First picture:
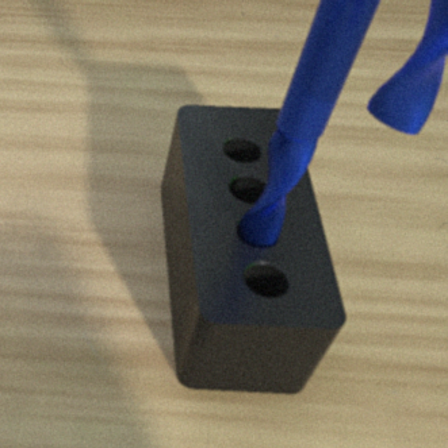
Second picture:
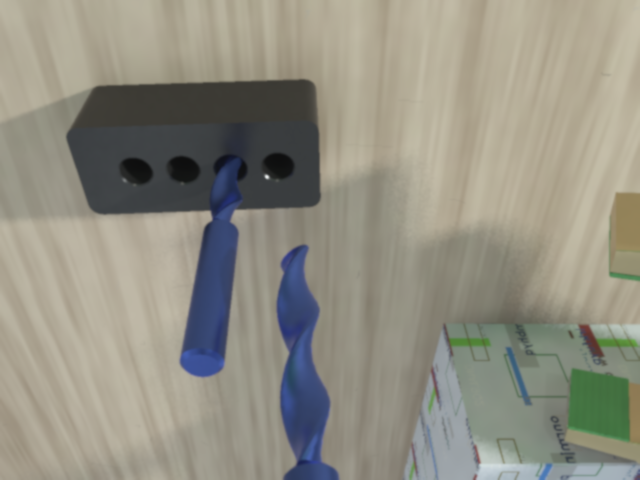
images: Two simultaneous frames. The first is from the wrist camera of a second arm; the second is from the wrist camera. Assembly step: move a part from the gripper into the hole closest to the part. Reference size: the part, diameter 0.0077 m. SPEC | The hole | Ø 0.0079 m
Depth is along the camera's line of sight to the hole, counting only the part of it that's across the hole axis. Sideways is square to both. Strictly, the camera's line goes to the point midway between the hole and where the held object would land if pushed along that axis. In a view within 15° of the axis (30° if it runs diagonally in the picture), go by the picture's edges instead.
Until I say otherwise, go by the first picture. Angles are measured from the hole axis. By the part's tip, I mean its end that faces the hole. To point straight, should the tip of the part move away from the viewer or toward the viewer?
toward
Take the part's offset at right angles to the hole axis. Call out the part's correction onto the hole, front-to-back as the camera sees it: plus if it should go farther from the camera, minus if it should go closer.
+1.6 mm
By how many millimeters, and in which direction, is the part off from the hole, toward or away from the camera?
1.6 mm toward the camera
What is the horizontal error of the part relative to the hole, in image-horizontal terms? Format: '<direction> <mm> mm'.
right 6.4 mm
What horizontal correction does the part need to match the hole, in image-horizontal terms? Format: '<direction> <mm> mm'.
left 6.4 mm
